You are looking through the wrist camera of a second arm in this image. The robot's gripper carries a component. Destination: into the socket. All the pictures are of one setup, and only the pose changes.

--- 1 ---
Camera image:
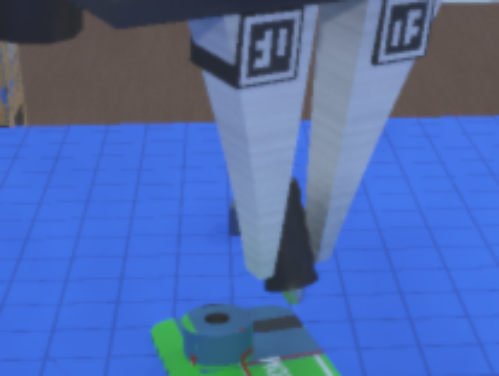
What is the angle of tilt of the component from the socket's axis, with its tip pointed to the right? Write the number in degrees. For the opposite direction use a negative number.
11
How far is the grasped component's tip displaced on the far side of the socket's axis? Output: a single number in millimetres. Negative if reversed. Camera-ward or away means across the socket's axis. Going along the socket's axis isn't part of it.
6.1
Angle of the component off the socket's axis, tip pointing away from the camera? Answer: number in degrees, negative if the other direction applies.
-10
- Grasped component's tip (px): (295, 303)

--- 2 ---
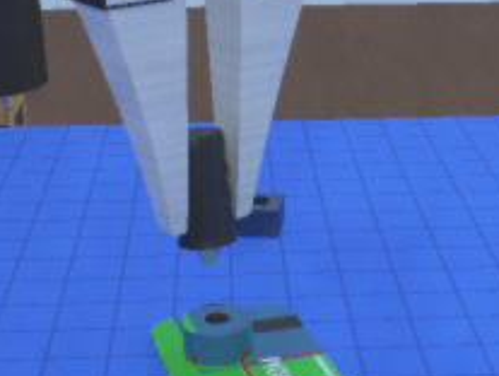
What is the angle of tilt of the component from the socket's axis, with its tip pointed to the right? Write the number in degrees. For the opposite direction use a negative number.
4
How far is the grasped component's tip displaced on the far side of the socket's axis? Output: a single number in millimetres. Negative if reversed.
-4.7
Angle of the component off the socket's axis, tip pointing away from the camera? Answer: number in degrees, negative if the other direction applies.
-6
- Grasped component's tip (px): (209, 262)

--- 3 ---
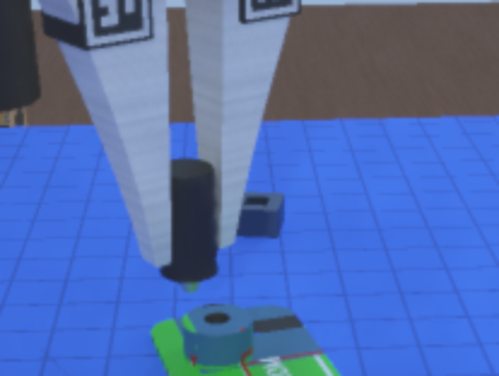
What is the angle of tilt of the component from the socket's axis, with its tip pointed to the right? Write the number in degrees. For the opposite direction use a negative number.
-1
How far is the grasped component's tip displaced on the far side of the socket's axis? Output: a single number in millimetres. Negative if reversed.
-3.4
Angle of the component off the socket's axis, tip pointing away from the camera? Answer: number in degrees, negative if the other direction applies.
1
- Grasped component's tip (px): (190, 290)

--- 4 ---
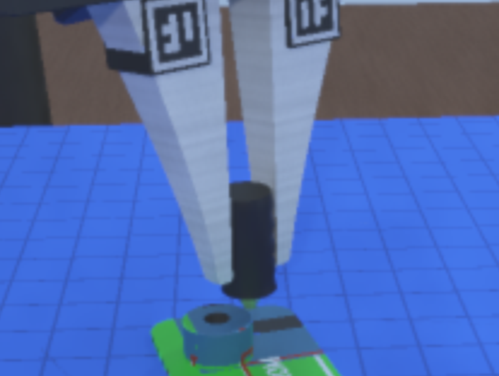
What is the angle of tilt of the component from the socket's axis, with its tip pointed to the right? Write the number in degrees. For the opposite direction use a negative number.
1
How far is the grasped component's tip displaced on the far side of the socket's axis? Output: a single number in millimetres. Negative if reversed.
6.2
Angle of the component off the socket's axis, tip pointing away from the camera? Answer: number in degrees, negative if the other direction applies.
1
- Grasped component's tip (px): (250, 306)
